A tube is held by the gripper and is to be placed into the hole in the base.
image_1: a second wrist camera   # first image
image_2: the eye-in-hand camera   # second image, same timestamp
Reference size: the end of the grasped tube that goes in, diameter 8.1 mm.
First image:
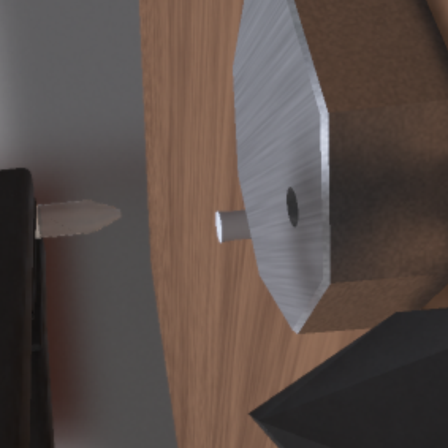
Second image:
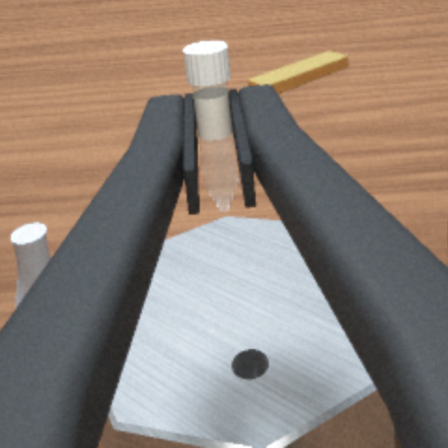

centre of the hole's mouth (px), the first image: (292, 206)
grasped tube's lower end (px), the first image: (120, 213)
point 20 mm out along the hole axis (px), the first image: (203, 215)
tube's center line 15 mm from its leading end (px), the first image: (59, 219)
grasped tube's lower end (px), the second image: (224, 209)
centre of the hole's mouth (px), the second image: (250, 363)
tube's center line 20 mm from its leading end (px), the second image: (215, 132)
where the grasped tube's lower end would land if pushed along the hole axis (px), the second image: (238, 346)
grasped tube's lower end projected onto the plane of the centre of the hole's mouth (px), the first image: (284, 197)

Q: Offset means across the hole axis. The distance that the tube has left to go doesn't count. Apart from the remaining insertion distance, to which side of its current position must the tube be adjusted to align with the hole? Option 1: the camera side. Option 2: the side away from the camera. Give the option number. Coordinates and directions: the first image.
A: 1

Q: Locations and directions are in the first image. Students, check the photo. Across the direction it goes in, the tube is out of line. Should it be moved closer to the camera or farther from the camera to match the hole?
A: Closer

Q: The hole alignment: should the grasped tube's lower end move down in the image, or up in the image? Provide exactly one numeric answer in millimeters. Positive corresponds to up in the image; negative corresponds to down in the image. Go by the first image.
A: -2.5

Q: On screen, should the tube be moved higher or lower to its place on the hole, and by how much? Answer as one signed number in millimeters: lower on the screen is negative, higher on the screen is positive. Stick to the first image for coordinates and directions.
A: -2.5 mm

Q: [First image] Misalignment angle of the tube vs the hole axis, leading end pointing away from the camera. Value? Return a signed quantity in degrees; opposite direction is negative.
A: -0.7

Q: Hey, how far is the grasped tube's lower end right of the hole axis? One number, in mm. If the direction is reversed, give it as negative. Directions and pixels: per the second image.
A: -2.4

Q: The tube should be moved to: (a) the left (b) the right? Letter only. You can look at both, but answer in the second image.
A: b

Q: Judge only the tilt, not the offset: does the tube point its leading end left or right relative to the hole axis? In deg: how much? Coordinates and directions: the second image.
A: 0.5° right
